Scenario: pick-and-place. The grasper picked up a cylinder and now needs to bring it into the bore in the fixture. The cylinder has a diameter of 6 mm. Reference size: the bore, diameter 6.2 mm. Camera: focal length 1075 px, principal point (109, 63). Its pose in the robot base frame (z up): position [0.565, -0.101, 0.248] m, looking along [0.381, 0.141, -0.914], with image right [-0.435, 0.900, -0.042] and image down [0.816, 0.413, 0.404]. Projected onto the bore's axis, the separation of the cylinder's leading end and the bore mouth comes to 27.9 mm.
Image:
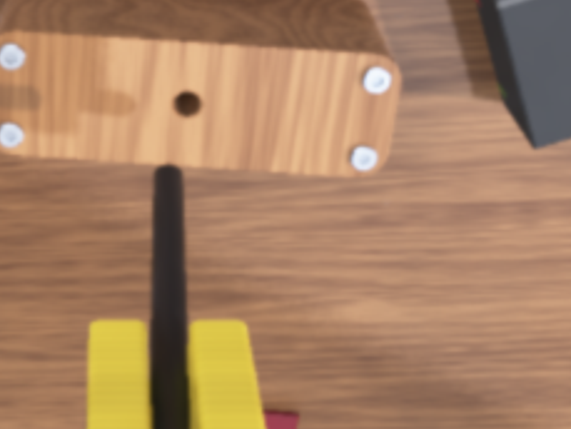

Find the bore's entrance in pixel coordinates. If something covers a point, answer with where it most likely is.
(186, 104)
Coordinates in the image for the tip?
(168, 176)
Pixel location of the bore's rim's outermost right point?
(201, 104)
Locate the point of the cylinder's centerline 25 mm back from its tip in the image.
(168, 251)
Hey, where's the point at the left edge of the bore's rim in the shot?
(172, 105)
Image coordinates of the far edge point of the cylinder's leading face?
(168, 189)
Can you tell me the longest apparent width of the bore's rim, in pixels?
28
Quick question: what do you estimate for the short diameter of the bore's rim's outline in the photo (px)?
25
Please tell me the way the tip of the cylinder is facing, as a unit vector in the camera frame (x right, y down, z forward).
[0.05, -0.43, 0.90]
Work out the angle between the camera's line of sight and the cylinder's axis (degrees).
31
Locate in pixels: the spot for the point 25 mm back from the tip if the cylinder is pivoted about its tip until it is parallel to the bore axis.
(169, 249)
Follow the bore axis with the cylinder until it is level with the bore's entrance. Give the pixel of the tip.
(167, 112)
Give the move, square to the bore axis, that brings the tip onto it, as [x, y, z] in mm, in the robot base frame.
[-3.7, 2.9, 0.0]
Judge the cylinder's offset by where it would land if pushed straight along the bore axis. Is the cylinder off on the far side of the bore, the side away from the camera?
Yes
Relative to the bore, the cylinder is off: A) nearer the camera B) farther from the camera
B
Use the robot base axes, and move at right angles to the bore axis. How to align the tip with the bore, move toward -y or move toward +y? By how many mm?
3 mm +y
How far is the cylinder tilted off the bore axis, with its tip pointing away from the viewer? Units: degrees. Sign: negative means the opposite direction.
-1
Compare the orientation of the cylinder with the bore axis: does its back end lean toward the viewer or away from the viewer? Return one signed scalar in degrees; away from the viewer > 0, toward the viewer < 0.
1
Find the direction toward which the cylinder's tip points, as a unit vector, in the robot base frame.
[-0.02, -0.01, -1.00]
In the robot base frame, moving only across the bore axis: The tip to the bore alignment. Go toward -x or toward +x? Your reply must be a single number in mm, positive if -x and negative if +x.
4
